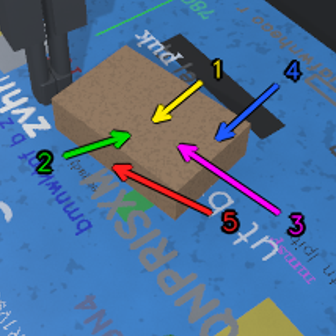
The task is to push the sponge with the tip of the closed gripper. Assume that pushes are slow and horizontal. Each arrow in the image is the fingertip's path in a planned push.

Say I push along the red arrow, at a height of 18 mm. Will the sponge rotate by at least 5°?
Yes.
